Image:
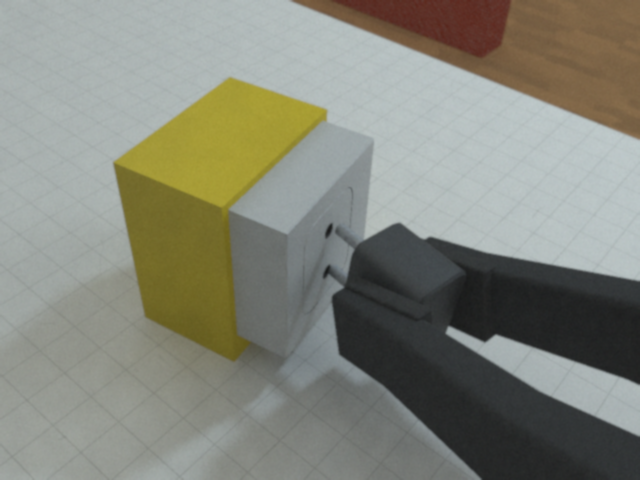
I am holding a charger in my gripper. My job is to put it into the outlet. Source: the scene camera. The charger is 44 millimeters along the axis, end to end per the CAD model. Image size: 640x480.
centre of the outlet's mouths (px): [327, 251]
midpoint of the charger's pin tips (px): [335, 248]
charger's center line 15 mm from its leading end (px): [366, 274]
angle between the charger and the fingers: 20 degrees
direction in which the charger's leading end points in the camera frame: [-0.66, -0.56, 0.49]
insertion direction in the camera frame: [-0.87, -0.36, 0.35]
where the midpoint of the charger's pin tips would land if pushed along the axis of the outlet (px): [331, 247]
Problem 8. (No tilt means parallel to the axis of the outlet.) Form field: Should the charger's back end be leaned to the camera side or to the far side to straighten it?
The back end should be leaned 11° to the far side.
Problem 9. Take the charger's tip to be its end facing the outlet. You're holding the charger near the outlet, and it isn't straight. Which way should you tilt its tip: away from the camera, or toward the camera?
toward
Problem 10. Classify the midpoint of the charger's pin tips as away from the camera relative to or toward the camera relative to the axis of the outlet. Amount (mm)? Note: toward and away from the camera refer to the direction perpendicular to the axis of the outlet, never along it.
away, 2.0 mm
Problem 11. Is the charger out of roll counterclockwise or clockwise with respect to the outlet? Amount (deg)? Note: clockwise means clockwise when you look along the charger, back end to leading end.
clockwise, 3 degrees
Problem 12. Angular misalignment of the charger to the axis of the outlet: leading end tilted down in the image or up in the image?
up
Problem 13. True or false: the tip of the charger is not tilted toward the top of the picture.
False
